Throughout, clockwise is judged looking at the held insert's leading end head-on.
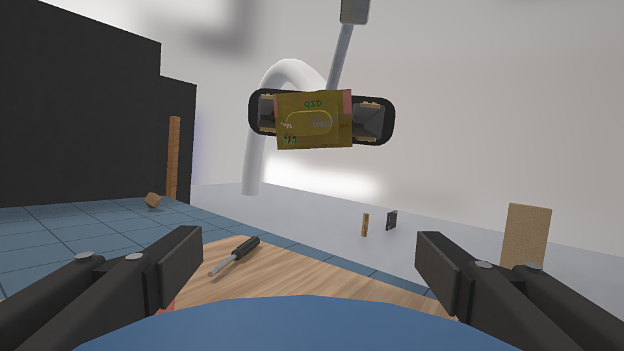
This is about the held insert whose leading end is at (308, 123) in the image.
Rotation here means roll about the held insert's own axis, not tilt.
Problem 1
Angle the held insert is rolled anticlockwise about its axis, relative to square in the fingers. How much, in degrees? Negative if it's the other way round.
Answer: 8
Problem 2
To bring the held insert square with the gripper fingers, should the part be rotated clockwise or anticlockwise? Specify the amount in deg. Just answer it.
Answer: clockwise, 8 deg
